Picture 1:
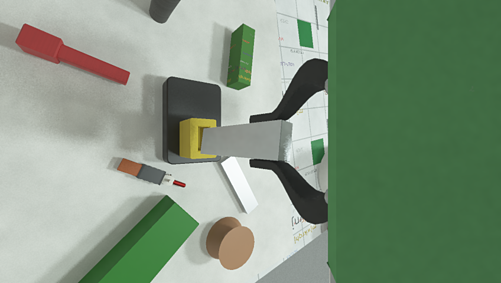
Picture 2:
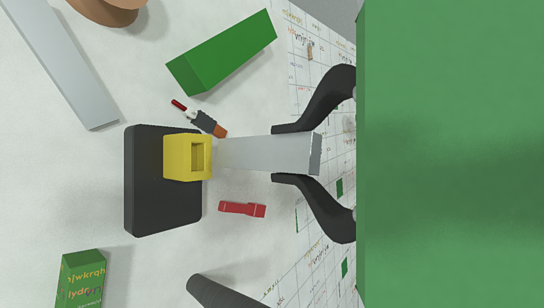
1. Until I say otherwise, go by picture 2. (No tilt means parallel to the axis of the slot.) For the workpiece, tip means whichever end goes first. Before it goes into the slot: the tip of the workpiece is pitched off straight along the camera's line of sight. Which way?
Away from the lens
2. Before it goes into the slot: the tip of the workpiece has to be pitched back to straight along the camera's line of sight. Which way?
Toward the lens
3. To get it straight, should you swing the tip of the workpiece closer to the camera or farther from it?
closer
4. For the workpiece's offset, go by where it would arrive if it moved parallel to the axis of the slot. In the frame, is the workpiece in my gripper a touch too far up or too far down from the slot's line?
up
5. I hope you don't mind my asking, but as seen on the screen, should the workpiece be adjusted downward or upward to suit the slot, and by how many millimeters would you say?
Downward, 3.2 mm
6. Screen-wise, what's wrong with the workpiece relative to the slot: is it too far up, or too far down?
It's too far up on the screen.
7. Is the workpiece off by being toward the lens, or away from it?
Away from the lens, 6.1 mm.
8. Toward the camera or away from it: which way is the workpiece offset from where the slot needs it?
Away
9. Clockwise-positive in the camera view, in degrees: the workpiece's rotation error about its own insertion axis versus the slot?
8.2°
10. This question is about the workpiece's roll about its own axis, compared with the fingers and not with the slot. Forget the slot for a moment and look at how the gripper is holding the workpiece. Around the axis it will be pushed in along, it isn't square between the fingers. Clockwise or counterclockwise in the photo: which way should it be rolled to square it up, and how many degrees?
counterclockwise, 8.2 degrees
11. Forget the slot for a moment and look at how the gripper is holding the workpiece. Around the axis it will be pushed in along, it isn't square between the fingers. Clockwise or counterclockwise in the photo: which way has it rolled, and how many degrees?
clockwise, 8.2 degrees
